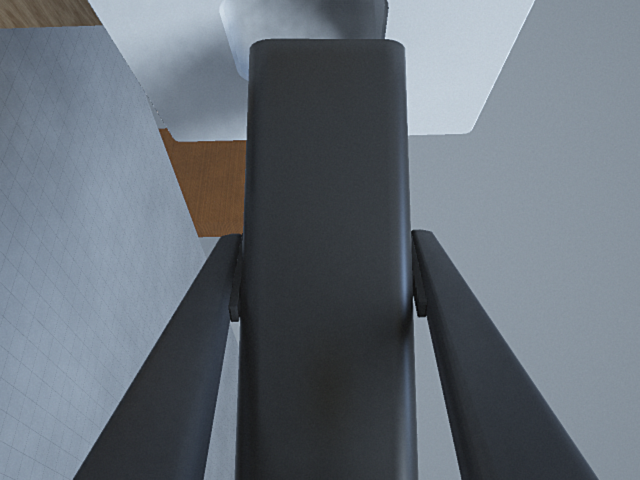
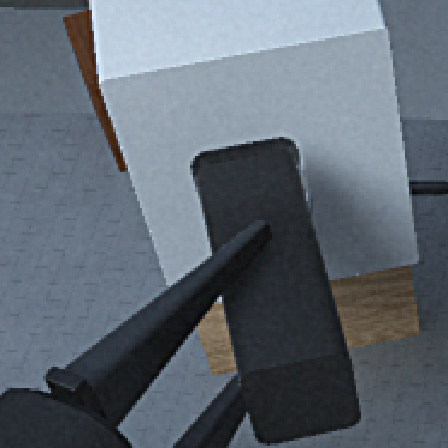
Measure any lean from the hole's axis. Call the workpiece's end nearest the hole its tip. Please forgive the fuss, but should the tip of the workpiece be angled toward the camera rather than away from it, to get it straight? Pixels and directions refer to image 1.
No
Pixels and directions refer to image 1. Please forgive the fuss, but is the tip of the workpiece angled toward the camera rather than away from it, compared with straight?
Yes
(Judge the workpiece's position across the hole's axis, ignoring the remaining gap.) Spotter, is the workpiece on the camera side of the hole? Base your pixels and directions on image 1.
Yes
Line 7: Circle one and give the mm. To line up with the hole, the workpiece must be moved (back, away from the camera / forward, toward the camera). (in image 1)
Back, away from the camera, 1 mm
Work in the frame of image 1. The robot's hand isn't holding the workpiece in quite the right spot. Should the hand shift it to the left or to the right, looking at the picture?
It should shift it to the left.
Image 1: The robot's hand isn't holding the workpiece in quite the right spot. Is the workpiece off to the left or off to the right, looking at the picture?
It's off to the right.
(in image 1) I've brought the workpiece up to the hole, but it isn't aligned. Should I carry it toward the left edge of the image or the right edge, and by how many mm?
The left edge, 6 mm
